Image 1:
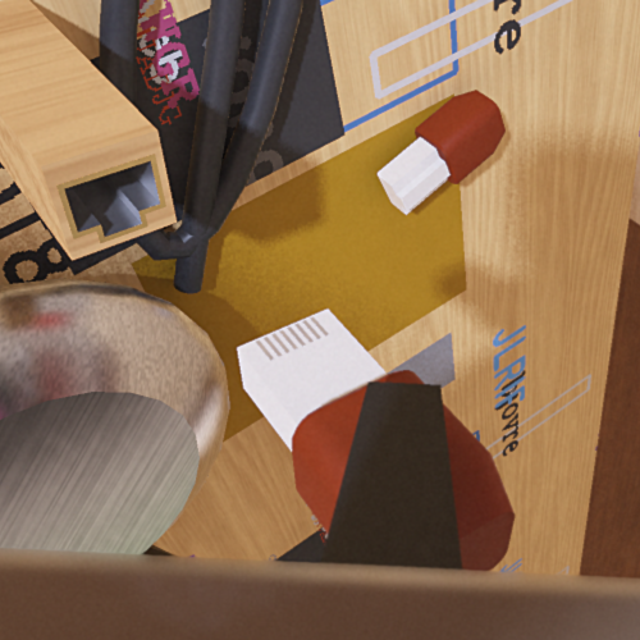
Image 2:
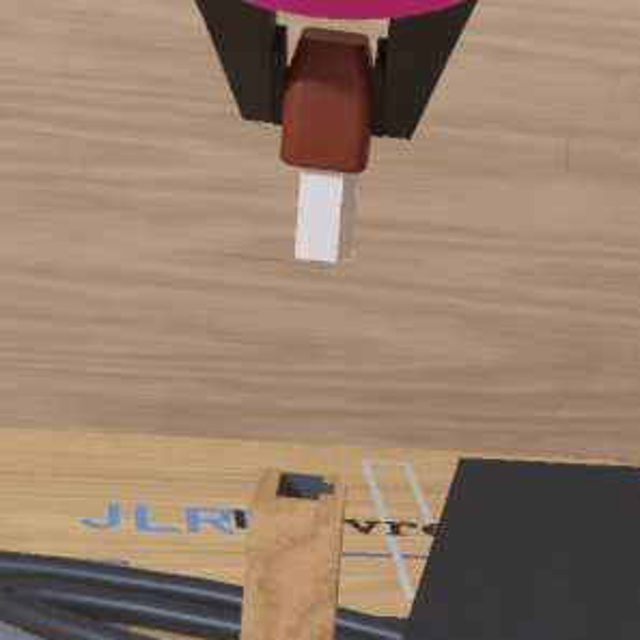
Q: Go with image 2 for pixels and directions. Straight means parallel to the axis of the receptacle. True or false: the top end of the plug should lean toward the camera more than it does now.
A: False

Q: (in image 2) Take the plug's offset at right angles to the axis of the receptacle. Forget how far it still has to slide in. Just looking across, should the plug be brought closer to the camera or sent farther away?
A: closer

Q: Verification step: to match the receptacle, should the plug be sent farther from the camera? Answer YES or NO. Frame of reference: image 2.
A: NO

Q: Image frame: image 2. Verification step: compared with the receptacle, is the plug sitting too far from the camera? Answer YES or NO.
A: YES
